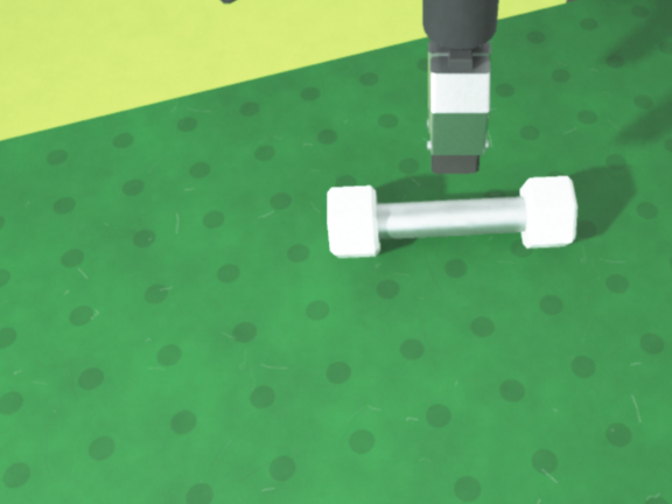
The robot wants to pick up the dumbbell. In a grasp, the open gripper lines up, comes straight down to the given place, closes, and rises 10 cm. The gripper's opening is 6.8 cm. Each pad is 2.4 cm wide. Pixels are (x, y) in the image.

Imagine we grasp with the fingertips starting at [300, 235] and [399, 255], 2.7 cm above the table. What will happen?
It slips out of the fingers as they lift.
